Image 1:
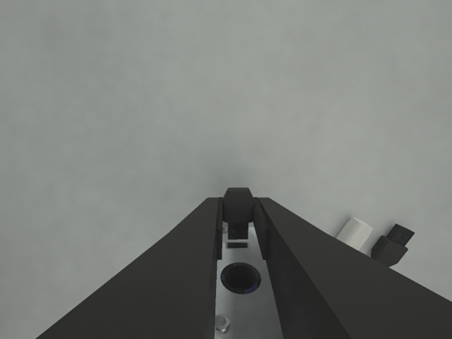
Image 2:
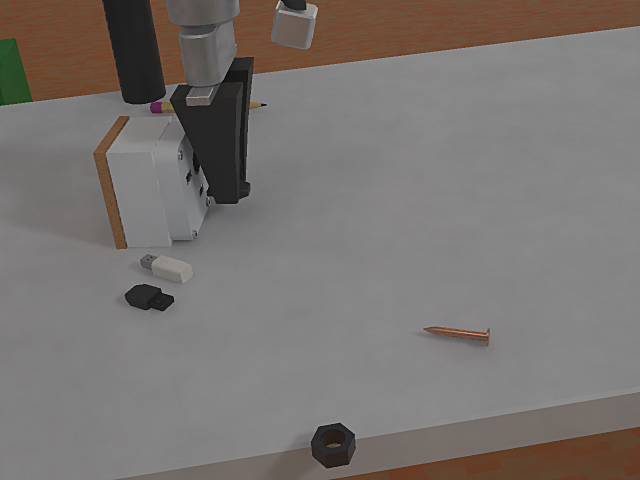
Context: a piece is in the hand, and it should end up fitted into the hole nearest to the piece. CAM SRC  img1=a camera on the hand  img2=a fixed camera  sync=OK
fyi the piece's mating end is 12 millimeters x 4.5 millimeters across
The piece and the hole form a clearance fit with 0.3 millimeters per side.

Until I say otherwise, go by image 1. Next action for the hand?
It's lined up and straight, so guide it straight in.

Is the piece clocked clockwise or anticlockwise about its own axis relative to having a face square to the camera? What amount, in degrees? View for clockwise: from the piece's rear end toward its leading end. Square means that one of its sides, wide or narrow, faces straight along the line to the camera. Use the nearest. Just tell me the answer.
anticlockwise, 4.2°

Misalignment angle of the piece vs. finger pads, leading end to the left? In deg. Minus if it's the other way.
-0.3
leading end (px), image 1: (237, 237)
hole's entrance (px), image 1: (237, 245)
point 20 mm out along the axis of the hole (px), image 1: (238, 215)
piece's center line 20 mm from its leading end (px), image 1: (238, 207)
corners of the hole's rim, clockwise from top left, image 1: (227, 242), (247, 242), (248, 248), (227, 248)
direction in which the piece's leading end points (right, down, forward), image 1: [0.00, 0.97, 0.25]
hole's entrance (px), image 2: (201, 190)
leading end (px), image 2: (208, 190)
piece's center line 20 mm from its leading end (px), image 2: (234, 189)
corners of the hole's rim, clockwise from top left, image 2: (202, 183), (203, 189), (200, 197), (199, 191)
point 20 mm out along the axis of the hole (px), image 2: (227, 189)
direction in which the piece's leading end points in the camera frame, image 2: [-0.99, 0.02, 0.11]
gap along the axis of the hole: 5.4 mm
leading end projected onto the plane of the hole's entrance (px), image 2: (201, 190)
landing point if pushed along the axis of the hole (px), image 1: (237, 245)
